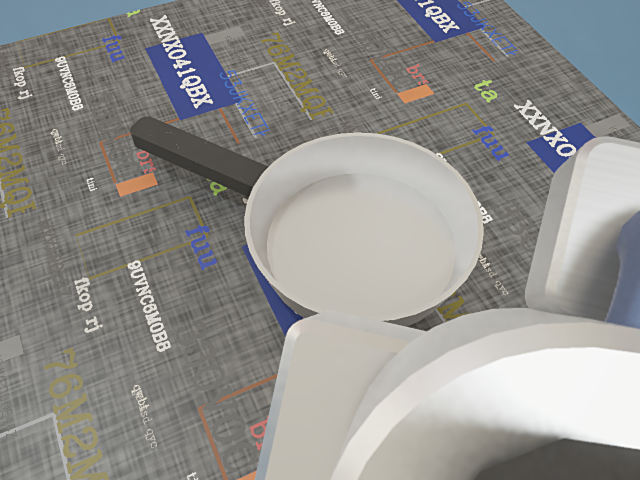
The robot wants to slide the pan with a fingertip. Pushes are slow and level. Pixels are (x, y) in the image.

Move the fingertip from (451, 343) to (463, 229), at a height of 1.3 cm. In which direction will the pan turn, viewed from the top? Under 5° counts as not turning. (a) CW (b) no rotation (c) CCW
c
